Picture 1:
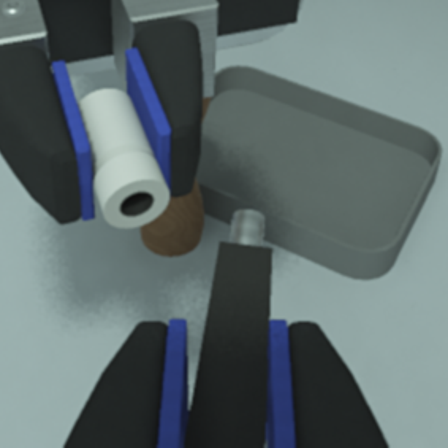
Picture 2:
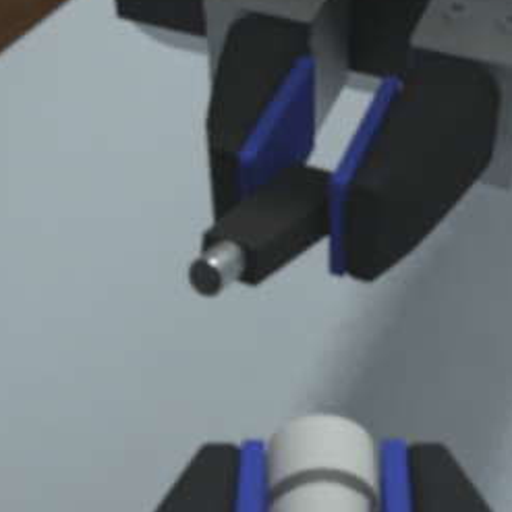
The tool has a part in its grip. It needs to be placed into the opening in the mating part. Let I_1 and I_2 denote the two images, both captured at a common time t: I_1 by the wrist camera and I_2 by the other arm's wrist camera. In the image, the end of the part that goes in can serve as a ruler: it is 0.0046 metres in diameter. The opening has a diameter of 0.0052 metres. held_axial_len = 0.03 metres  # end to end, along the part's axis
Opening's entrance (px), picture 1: (136, 204)
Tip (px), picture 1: (248, 216)
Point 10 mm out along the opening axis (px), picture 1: (155, 254)
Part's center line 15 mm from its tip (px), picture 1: (237, 323)
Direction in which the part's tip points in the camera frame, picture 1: [0.11, -0.78, 0.61]
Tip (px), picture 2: (205, 278)
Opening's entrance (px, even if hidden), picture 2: (320, 451)
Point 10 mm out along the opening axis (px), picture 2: (318, 375)
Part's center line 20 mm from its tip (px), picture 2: (287, 215)
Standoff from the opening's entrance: 15.2 mm
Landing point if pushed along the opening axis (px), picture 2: (193, 387)
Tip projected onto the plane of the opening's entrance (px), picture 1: (212, 142)
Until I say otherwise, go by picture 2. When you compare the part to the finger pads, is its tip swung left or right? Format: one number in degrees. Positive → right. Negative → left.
-6.2
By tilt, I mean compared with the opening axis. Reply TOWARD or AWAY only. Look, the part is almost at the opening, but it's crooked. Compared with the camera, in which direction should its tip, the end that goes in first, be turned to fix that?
AWAY
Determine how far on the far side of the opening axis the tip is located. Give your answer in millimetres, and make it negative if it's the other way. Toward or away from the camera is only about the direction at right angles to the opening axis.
-9.0
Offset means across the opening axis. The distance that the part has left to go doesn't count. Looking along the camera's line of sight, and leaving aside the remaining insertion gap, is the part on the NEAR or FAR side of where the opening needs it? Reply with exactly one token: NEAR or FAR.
NEAR
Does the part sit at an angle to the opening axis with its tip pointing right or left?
Left
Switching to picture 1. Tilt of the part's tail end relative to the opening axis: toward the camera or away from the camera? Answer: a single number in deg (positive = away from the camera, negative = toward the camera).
9.3
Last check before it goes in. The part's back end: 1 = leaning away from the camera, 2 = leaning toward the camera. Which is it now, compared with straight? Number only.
1
